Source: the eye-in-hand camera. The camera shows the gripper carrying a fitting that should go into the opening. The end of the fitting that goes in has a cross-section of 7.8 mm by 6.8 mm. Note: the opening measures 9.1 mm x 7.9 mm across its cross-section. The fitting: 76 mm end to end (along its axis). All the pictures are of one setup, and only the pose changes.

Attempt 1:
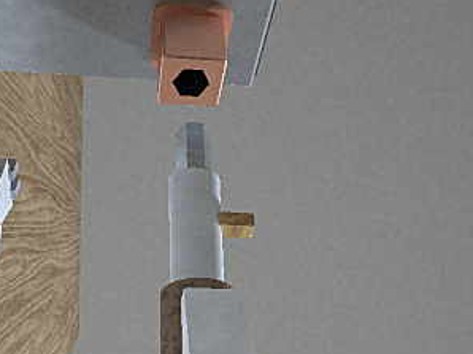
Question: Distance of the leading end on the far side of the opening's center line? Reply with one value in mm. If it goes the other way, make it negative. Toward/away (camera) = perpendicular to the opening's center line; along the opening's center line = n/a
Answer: 0.0
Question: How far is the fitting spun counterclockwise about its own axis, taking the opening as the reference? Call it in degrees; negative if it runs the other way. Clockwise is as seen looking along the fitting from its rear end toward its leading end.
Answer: 0
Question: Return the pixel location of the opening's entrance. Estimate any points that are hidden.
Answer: (191, 83)
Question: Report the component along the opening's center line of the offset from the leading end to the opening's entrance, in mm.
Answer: 15.8 mm

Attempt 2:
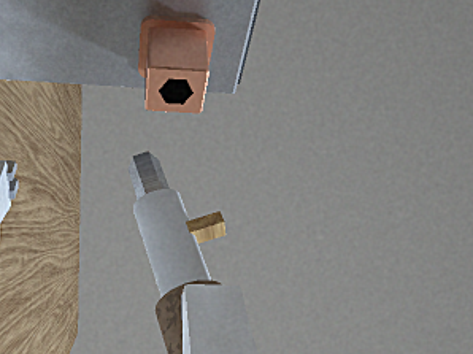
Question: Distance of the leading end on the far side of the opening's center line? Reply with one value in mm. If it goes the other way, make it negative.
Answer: -0.1
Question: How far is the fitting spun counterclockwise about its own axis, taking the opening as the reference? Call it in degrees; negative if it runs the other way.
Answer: 13
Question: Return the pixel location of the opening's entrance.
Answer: (176, 91)
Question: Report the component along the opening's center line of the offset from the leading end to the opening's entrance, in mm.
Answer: 23.6 mm

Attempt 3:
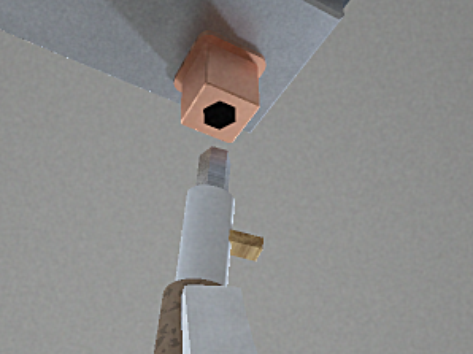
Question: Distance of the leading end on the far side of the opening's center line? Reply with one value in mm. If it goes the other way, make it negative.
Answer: 1.9
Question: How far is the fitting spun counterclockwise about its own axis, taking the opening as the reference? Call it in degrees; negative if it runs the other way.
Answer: 13
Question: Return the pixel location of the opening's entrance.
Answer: (219, 115)
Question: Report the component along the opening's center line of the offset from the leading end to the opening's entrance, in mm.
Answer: 12.2 mm

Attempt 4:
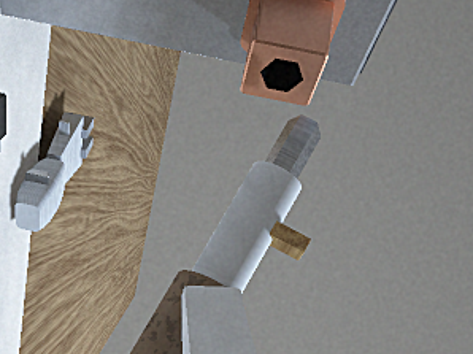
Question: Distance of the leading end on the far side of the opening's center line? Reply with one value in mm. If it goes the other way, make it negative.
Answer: 7.4
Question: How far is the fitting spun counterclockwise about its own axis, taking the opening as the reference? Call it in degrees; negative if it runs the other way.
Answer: -1
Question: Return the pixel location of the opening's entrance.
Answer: (281, 75)
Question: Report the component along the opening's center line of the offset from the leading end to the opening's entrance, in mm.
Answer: 6.1 mm

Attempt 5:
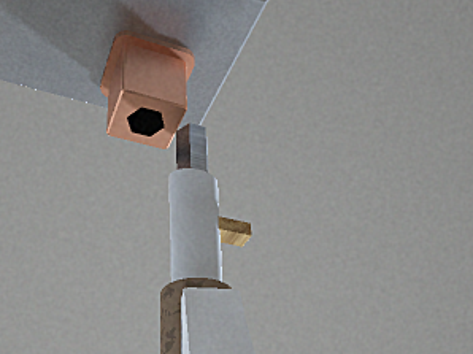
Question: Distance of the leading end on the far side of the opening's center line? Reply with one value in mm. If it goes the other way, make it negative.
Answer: 3.1
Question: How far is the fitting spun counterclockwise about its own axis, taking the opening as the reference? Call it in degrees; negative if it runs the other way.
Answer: 0
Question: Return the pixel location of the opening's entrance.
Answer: (145, 122)
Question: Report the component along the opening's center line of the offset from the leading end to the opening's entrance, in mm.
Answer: 0.9 mm

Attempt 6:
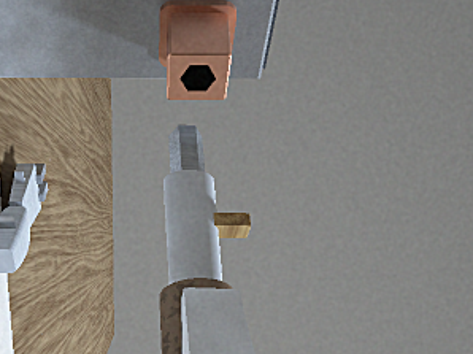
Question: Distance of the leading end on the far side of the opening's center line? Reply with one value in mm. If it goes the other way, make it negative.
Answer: -2.4
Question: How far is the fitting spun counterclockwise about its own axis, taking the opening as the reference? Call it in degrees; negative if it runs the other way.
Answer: -4
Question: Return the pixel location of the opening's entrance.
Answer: (197, 78)
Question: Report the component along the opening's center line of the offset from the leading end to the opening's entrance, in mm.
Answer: 20.5 mm

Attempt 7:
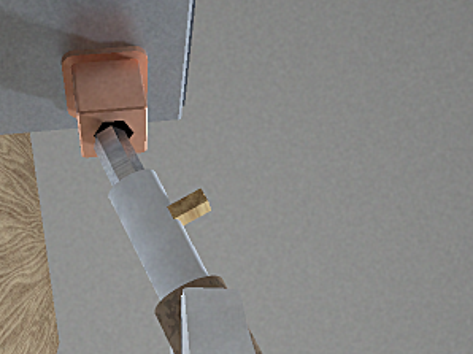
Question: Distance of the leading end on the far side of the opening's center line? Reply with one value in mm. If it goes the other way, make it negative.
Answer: -0.1
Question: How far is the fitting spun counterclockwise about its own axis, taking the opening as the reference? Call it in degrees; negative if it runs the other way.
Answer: 18
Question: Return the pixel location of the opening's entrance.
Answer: (113, 134)
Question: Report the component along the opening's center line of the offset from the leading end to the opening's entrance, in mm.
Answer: 1.1 mm

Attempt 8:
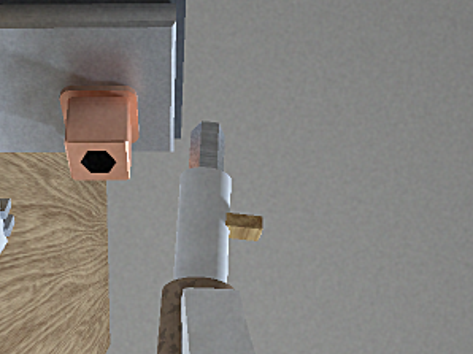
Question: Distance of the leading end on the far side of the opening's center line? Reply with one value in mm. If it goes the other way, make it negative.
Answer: -12.5
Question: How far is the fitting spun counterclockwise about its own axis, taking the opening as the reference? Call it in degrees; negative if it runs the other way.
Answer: -5
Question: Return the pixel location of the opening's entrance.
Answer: (98, 162)
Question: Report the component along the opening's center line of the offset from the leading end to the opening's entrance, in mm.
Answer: 2.1 mm
